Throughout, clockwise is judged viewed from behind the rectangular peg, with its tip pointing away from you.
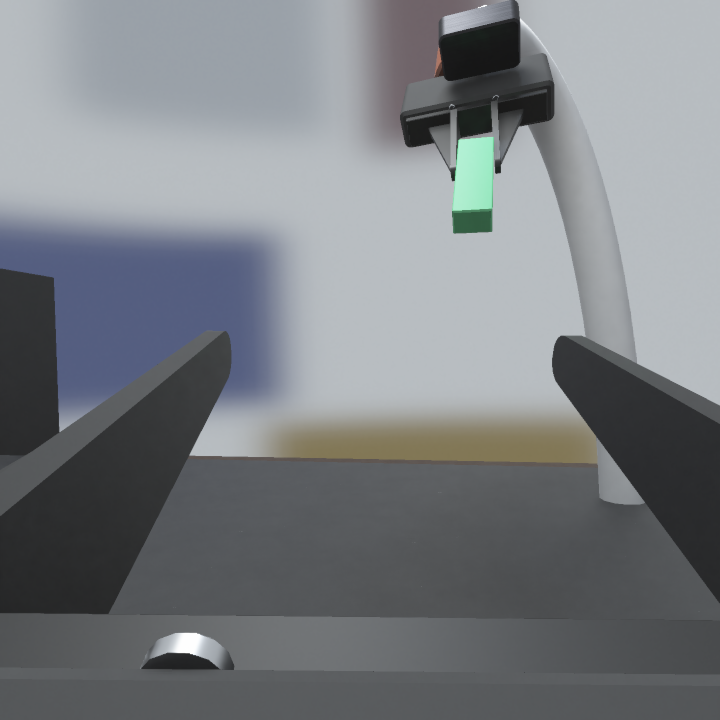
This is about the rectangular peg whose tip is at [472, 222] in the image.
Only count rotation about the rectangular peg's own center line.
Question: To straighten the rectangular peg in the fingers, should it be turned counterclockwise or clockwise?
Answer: clockwise

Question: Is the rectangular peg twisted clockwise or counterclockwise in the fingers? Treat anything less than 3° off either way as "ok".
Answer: counterclockwise
